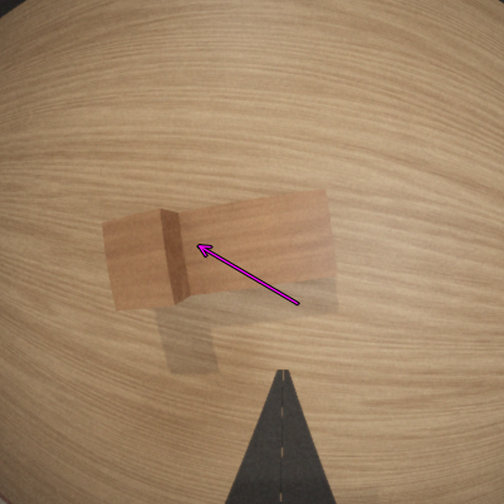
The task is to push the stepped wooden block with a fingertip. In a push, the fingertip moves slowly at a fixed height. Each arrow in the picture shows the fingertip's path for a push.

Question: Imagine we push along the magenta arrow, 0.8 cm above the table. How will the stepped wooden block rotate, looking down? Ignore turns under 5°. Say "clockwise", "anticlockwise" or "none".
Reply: anticlockwise
